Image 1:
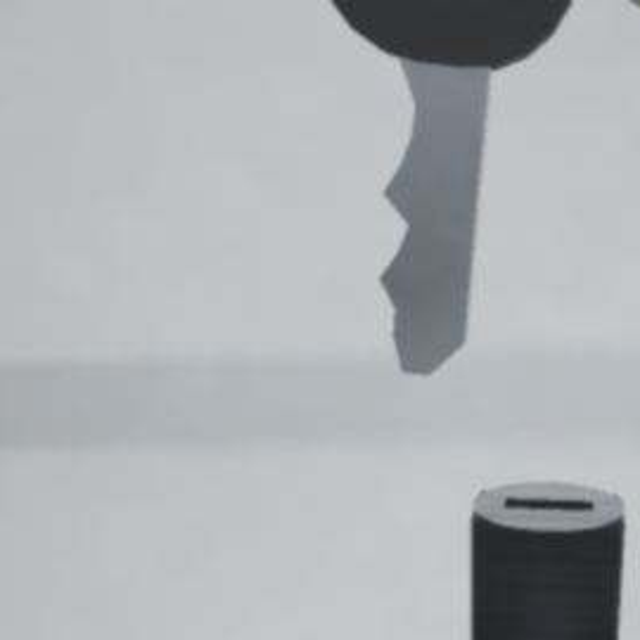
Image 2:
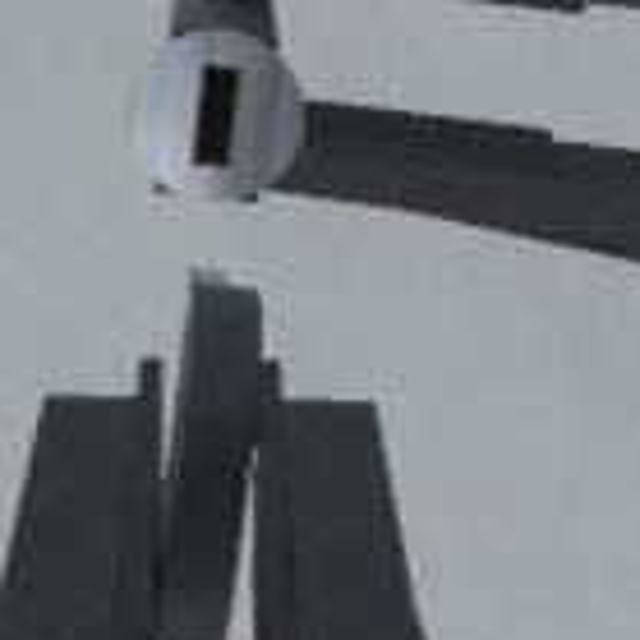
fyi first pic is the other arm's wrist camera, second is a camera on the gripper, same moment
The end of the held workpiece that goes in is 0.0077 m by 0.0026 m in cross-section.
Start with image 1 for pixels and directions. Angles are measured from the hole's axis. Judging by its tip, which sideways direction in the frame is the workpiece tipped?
Left

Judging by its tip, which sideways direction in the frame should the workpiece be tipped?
Right

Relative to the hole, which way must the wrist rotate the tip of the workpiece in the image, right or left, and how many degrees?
Right, 5 degrees

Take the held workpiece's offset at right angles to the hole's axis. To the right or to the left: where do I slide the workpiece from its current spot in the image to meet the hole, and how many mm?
To the right, 11.5 mm

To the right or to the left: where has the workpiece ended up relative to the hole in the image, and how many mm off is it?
To the left, 11.5 mm

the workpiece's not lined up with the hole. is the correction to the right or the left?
to the right
